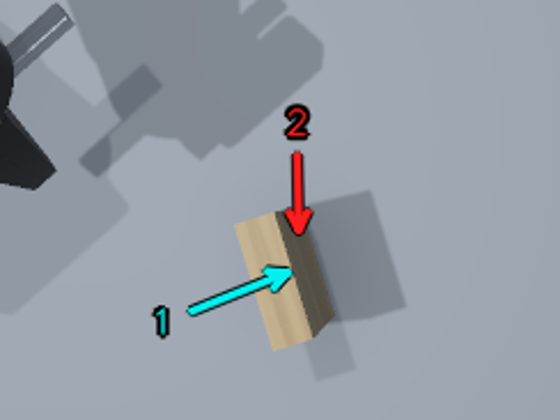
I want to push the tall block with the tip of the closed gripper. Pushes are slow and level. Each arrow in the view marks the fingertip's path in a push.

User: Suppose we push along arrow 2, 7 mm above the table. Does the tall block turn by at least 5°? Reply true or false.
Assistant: false
